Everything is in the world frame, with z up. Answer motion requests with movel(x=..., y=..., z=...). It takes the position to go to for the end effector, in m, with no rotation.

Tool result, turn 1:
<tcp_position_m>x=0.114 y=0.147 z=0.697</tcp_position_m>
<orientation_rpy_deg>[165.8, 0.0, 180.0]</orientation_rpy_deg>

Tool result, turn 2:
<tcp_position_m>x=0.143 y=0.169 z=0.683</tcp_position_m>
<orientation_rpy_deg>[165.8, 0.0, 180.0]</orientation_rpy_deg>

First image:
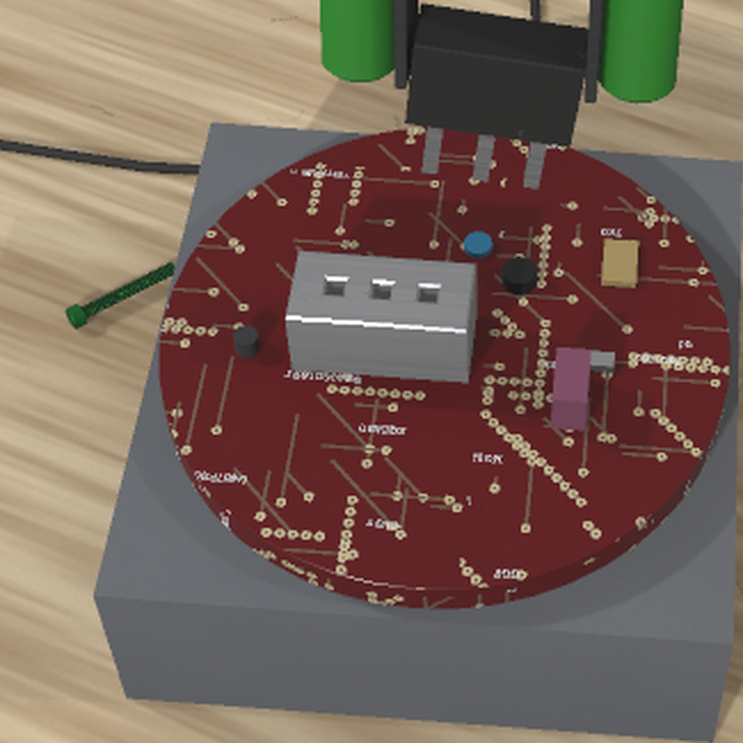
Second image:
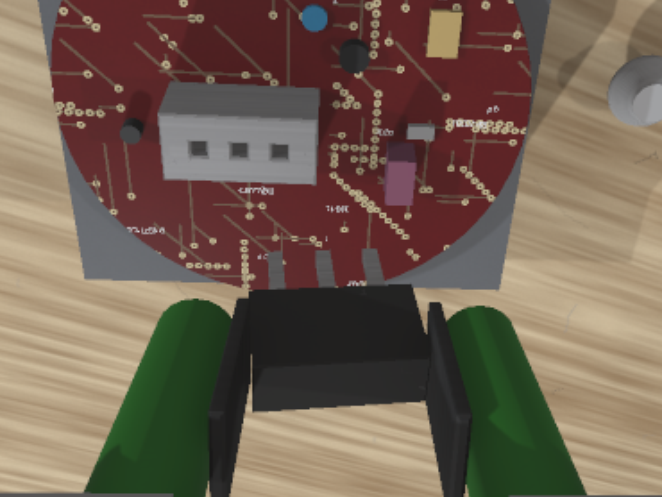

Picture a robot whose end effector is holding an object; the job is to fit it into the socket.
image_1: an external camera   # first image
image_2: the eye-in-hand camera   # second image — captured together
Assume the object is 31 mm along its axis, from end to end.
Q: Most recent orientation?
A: [165.8, 0.0, 180.0]
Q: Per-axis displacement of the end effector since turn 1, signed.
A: x=0.029 y=0.022 z=-0.014
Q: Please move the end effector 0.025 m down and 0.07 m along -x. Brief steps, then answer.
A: Now at x=0.143 y=0.169 z=0.683
Move by x=-0.070 y=0.000 z=-0.025
x: 0.143 - 0.070 = 0.073
y: 0.169 + 0.000 = 0.169
z: 0.683 - 0.025 = 0.658
So: movel(x=0.073, y=0.169, z=0.658)
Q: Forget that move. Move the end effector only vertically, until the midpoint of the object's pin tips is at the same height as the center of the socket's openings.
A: movel(x=0.143, y=0.169, z=0.650)
